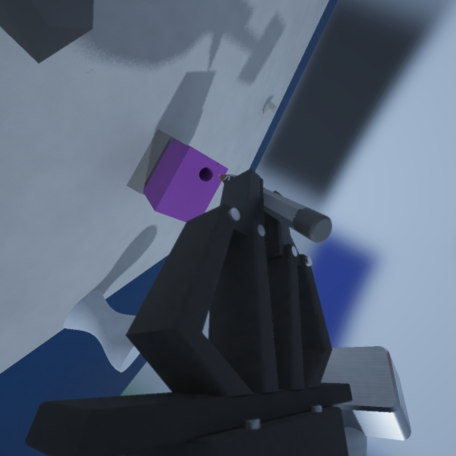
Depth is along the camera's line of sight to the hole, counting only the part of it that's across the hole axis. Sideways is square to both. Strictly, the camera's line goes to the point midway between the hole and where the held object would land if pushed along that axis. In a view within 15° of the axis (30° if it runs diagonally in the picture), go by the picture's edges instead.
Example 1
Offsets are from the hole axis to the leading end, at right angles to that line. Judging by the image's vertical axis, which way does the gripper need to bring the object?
Down
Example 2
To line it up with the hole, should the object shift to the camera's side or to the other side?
the camera's side
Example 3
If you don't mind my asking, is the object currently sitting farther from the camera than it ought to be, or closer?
farther
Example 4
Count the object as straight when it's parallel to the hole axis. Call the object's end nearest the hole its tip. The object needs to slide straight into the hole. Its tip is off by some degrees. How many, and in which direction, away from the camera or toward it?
6 degrees, away from the camera.
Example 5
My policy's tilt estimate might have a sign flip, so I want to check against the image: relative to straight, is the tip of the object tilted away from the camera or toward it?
The tip is tilted away from the camera.
